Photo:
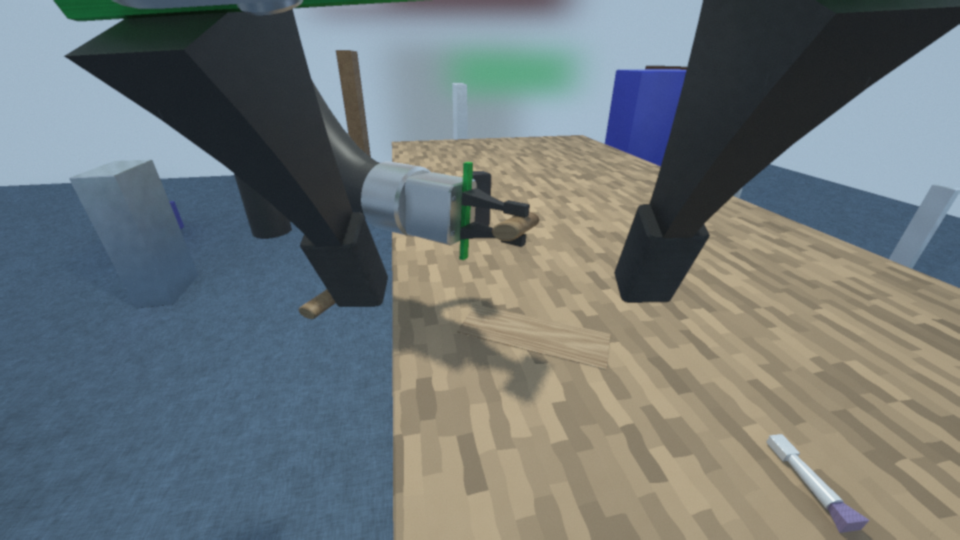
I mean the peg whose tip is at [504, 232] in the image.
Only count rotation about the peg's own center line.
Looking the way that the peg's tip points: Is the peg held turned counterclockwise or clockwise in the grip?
Clockwise
